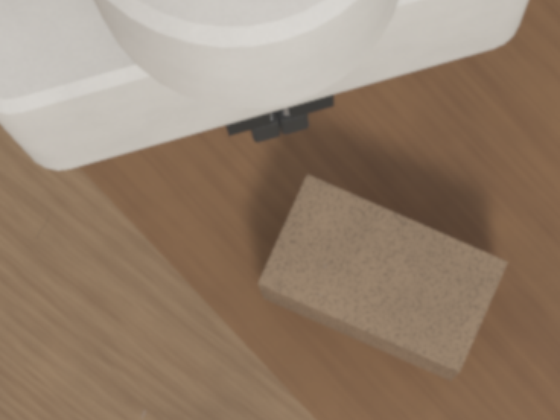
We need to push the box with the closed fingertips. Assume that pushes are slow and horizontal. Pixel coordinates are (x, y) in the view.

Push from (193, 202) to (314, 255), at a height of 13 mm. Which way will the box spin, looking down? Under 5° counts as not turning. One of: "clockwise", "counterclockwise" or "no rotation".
no rotation
